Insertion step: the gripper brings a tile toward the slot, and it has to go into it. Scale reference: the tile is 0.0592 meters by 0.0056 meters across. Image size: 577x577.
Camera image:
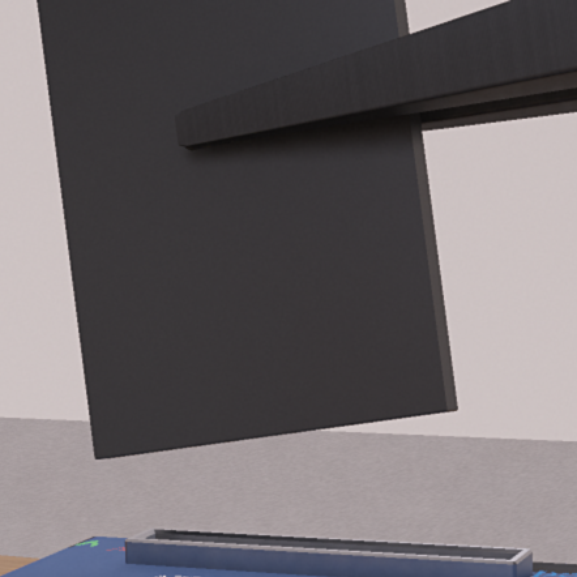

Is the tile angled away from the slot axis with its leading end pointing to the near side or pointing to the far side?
Near side
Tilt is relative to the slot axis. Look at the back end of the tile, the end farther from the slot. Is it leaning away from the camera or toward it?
Away
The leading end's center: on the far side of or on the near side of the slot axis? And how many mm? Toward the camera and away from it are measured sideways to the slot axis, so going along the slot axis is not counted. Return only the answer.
Far side, 2.6 mm
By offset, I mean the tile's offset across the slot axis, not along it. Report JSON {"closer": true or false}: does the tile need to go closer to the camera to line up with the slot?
{"closer": true}
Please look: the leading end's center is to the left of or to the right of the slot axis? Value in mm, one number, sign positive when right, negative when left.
-7.7
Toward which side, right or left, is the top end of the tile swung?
left
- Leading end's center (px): (269, 436)
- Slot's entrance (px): (321, 543)
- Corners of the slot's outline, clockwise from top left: (138, 537), (155, 529), (518, 550), (507, 558)
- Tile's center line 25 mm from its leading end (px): (249, 277)
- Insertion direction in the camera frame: [0.04, 0.99, 0.16]
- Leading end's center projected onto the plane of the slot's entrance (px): (272, 541)
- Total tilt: 11°
